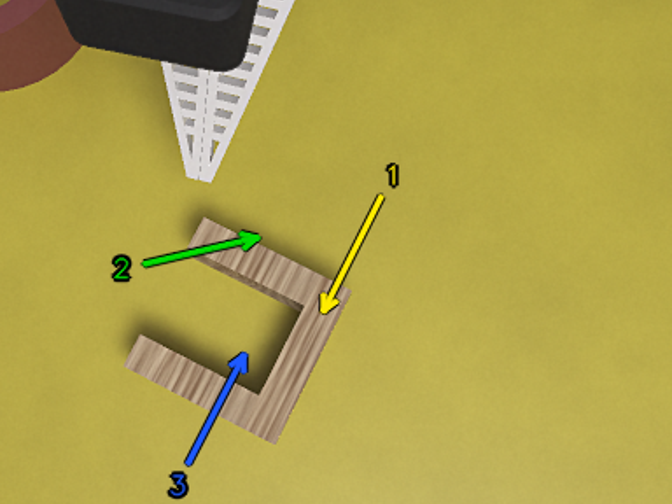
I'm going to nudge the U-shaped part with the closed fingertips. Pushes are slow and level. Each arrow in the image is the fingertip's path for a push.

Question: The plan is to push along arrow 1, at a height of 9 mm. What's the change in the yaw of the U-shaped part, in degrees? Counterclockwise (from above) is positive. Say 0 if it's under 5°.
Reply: -7
